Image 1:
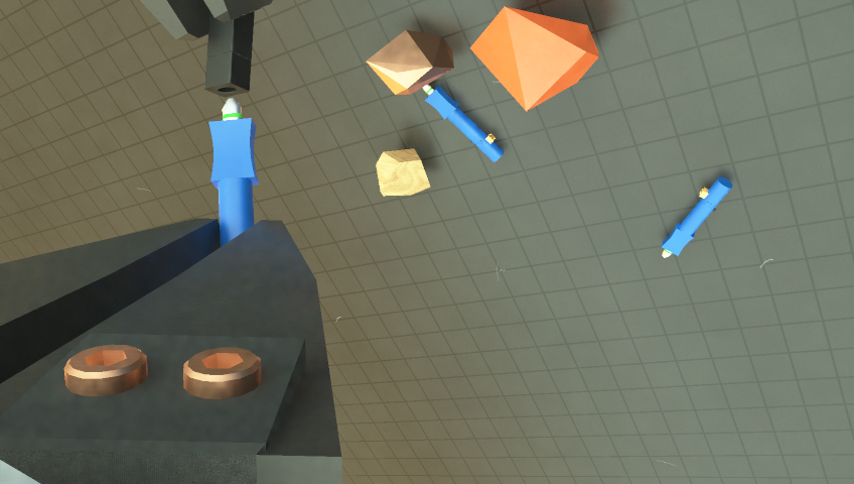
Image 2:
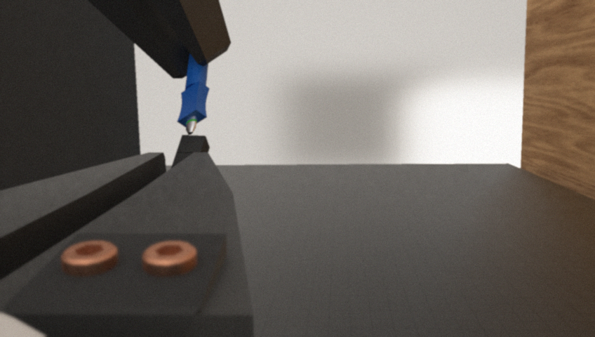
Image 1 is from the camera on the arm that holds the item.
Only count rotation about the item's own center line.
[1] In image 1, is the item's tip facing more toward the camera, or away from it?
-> away
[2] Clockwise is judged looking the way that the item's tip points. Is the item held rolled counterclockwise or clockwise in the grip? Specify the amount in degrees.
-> 0°
